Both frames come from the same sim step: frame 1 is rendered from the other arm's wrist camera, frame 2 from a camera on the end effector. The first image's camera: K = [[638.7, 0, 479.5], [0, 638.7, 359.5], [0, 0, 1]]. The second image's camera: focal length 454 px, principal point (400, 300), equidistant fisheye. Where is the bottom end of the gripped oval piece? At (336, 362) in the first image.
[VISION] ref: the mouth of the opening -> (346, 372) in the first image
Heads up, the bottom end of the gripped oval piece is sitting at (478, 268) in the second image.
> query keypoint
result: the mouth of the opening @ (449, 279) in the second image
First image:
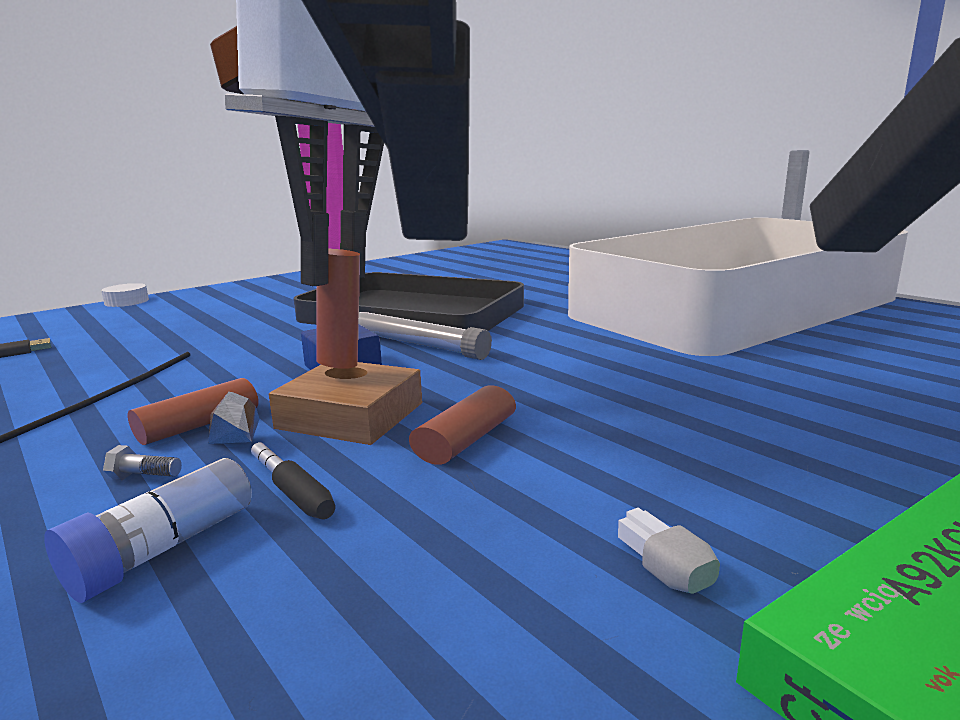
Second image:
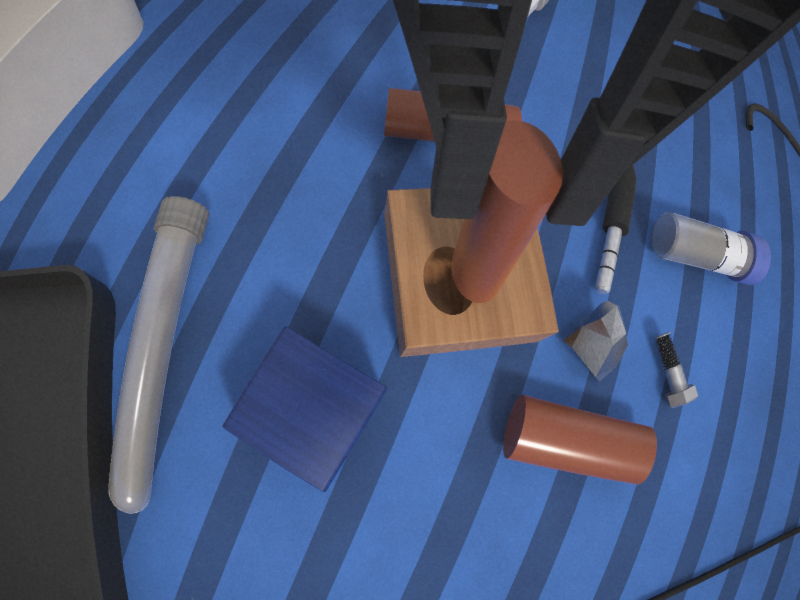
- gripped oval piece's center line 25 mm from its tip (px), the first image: (337, 313)
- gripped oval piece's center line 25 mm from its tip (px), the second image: (494, 229)
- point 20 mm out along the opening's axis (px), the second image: (463, 258)
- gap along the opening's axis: 8 mm
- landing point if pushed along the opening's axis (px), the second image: (471, 277)
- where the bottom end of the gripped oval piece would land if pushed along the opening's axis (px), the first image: (338, 377)
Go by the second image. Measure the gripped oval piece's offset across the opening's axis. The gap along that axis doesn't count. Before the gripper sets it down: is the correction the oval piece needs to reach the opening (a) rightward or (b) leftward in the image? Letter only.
b
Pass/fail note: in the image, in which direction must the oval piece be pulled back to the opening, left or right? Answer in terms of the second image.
Left
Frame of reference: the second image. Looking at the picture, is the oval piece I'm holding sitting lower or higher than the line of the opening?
higher
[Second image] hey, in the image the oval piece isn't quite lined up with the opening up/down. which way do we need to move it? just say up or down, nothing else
down
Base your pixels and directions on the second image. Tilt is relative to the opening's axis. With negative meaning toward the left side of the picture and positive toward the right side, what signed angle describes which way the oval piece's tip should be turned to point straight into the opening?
-4°
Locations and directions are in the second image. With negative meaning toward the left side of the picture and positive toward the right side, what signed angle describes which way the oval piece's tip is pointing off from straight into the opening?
+4°
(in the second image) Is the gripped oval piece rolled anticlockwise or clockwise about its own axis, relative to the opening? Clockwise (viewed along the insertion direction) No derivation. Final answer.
clockwise
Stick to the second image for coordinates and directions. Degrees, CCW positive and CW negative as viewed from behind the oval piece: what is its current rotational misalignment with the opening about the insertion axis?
-8°
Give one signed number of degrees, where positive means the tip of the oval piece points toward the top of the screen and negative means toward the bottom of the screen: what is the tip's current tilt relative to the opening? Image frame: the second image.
-5
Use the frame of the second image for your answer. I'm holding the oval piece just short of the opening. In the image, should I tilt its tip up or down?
Up
